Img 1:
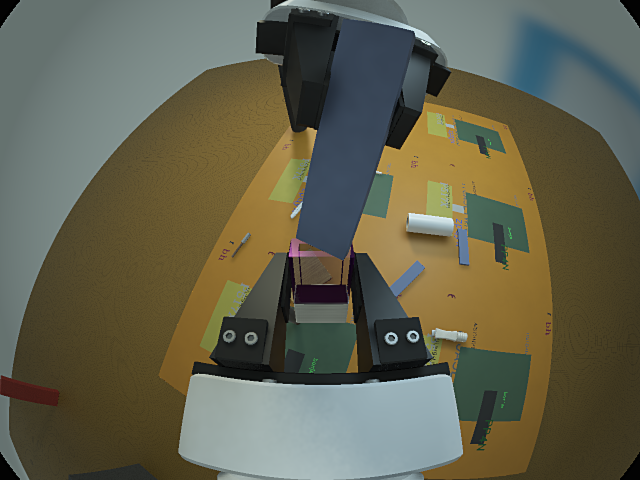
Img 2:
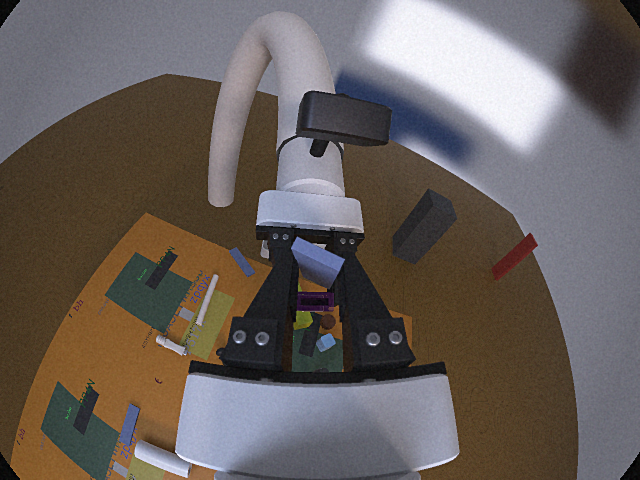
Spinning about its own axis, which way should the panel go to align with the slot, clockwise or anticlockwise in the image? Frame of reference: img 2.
It should go anticlockwise.
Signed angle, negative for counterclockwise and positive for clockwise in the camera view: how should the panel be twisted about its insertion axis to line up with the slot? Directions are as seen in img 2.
-26°
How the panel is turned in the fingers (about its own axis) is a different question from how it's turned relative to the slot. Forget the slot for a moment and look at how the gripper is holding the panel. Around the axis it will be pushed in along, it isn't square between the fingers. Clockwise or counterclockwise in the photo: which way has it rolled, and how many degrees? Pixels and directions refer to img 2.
clockwise, 26 degrees
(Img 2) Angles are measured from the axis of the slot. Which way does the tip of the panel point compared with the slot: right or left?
Right
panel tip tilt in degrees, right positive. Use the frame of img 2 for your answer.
12
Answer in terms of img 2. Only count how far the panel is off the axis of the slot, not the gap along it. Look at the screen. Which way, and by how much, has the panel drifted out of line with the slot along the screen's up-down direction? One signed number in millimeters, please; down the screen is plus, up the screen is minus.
-15.1 mm
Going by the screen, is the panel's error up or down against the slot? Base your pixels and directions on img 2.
The error is up on the screen.
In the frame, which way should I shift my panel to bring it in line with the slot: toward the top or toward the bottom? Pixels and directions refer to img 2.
bottom
